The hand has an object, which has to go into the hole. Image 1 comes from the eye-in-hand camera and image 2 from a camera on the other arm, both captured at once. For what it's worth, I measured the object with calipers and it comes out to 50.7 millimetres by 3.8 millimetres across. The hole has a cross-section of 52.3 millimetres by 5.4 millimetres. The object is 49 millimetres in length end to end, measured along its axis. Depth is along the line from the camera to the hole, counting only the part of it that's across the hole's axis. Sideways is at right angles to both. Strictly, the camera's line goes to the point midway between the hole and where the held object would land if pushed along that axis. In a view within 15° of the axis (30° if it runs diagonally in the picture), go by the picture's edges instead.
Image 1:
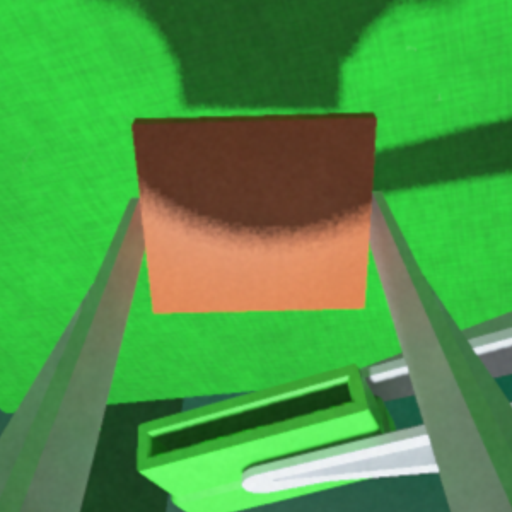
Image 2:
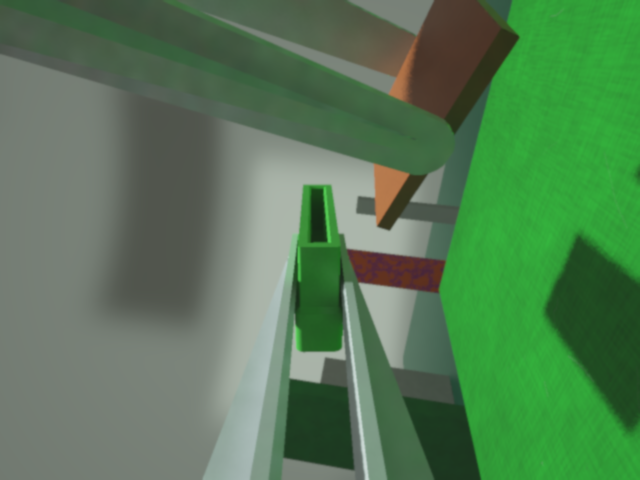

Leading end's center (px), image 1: (258, 306)
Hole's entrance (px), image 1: (246, 417)
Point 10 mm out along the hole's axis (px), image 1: (230, 401)
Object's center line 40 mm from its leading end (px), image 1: (254, 155)
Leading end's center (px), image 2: (379, 172)
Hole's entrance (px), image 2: (318, 209)
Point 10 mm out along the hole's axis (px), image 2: (318, 181)
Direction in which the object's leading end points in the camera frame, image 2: [-0.33, 0.65, 0.69]
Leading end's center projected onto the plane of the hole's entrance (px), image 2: (375, 221)
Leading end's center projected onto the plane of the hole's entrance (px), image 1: (280, 338)
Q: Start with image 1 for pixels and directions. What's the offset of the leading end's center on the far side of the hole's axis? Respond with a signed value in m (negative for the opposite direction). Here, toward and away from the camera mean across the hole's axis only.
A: 0.0110
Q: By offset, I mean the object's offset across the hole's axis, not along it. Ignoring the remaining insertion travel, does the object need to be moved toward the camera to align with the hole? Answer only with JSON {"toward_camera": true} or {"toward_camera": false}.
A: {"toward_camera": true}
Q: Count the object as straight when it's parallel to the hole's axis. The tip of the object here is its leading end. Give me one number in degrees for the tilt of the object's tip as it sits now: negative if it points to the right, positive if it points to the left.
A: +27°
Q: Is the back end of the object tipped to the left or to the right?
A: right
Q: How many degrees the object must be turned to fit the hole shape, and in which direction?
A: 2° counterclockwise
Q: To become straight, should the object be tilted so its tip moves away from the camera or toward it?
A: It should be tilted so its tip moves away from the camera.
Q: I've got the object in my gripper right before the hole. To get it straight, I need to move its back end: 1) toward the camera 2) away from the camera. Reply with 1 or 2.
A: 1
